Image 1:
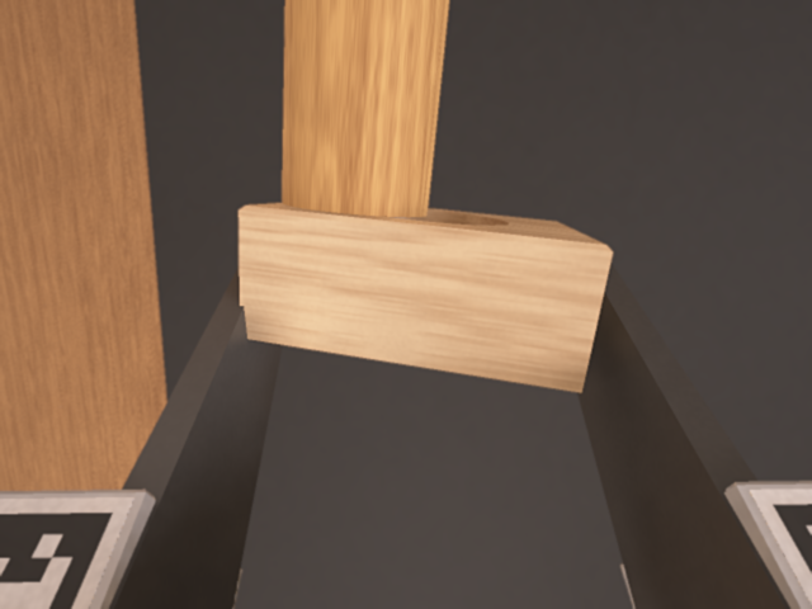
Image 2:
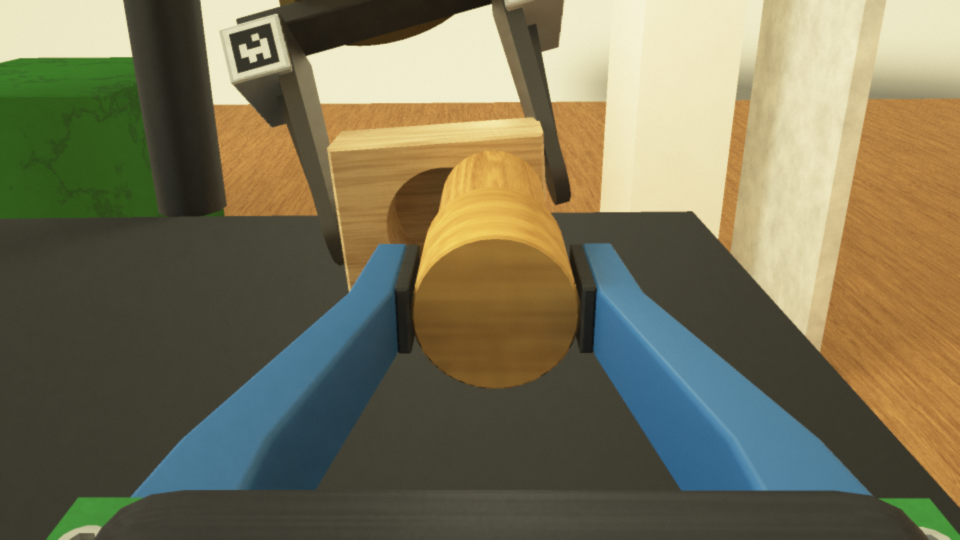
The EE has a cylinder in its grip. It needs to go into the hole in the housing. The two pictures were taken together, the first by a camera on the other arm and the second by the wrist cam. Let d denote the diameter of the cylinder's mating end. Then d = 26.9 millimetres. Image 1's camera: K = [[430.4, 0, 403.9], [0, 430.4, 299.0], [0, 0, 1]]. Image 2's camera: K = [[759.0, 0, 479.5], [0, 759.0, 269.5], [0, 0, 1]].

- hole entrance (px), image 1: [426, 214]
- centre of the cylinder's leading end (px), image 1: [356, 208]
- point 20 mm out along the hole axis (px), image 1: [437, 105]
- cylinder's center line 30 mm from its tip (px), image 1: [366, 30]
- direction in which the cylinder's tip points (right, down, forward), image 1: [-0.09, 0.96, 0.26]
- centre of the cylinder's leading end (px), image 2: [493, 200]
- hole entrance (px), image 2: [447, 226]
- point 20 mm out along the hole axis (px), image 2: [443, 253]
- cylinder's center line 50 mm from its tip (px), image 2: [494, 272]
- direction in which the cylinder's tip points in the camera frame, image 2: [0.01, -0.37, 0.93]
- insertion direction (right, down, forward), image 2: [0.01, -0.37, 0.93]
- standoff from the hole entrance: 0.2 mm
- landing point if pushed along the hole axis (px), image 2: [493, 200]
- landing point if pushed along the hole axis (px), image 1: [356, 209]

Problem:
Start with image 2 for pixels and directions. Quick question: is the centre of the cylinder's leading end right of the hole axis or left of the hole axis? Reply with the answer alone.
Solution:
right

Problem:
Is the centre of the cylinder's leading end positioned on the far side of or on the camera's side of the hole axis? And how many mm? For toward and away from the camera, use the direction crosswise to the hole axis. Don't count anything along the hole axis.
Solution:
camera's side, 8.2 mm

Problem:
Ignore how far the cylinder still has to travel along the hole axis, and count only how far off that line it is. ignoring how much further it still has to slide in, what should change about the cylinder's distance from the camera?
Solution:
make it farther
